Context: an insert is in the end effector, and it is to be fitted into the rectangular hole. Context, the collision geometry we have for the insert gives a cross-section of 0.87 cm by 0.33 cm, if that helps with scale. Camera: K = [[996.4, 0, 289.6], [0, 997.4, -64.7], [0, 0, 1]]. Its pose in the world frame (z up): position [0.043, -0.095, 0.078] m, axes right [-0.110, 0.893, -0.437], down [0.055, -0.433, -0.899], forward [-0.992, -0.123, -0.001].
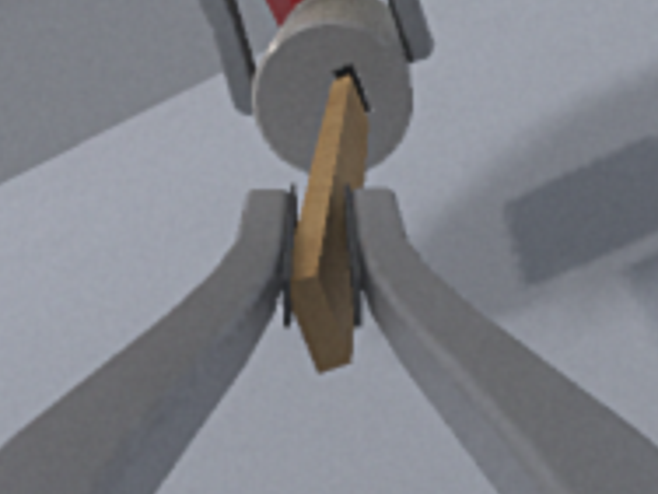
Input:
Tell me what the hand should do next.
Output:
It's lined up and straight, so guide it straight in.
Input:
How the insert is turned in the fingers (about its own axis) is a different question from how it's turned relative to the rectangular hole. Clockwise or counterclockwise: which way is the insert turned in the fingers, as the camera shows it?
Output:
counterclockwise
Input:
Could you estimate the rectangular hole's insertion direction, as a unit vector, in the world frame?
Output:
[-1.00, 0.00, 0.03]
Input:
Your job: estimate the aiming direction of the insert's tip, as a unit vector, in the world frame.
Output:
[-1.00, 0.00, 0.03]
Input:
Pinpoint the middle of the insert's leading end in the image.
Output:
[350, 102]
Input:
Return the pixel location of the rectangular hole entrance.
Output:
[351, 91]
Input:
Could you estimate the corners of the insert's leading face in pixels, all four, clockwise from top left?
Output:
[332, 82], [350, 75], [369, 122], [351, 129]
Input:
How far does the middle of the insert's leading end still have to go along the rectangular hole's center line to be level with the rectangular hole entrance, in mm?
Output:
Hard to tell from nearly end-on: about 0 to 19 mm. A side view would help.
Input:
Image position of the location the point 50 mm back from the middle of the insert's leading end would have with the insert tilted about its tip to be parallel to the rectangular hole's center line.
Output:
[334, 203]
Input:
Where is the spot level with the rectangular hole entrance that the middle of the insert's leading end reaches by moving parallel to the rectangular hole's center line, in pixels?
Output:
[352, 90]
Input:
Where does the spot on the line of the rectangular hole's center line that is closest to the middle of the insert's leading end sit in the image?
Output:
[350, 102]
